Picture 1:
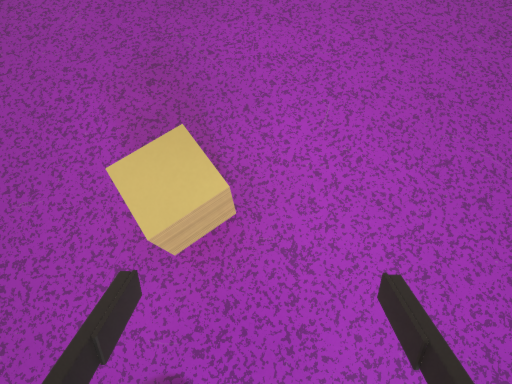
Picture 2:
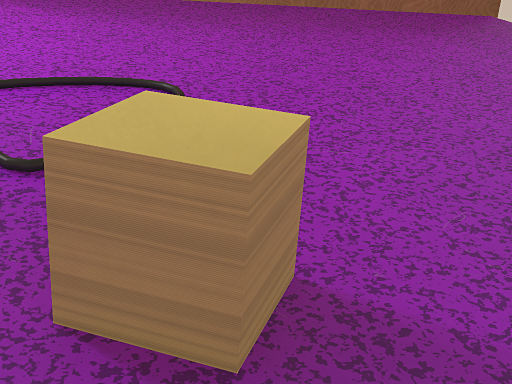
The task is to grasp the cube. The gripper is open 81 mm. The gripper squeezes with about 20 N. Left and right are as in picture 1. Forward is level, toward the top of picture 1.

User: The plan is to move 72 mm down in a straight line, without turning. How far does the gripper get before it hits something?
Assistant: All the way
